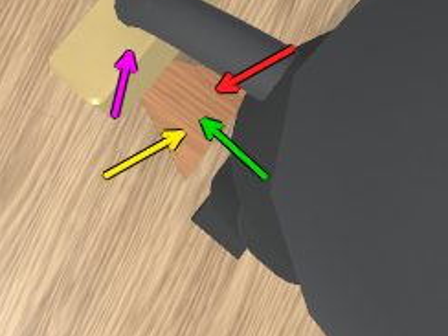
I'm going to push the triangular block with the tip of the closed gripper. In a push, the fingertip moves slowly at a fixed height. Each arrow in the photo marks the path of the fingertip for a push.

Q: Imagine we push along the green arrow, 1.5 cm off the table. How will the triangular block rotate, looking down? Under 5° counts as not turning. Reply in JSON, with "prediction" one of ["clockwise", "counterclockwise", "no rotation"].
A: {"prediction": "no rotation"}
